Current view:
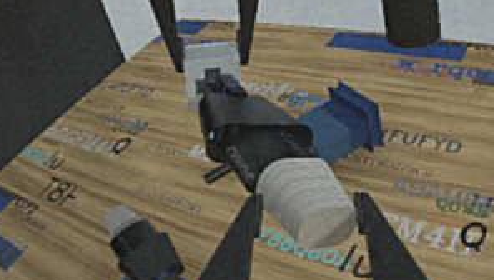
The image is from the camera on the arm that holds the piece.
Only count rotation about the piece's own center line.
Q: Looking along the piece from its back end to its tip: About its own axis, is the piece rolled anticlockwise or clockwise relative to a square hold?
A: clockwise
